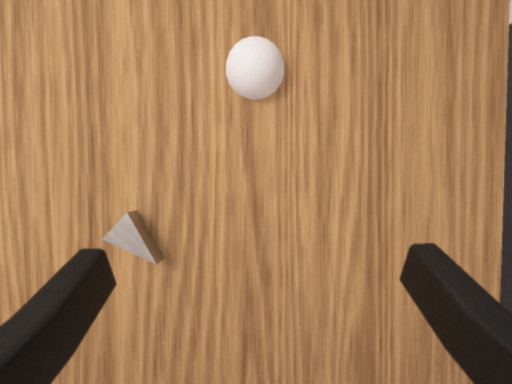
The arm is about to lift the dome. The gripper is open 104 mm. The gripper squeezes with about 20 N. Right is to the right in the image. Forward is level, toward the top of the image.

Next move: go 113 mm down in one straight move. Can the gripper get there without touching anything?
Yes.
